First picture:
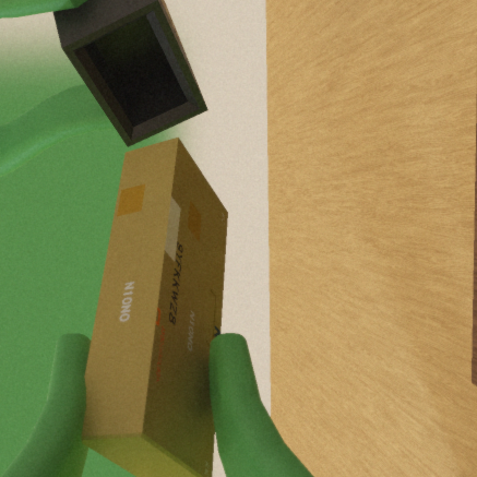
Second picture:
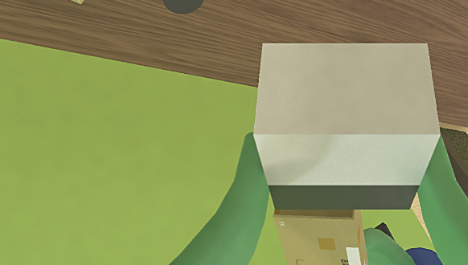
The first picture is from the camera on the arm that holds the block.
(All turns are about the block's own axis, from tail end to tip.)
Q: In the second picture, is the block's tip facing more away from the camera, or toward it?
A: toward
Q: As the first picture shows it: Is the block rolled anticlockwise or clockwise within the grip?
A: anticlockwise
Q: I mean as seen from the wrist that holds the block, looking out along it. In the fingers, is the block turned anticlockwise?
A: yes
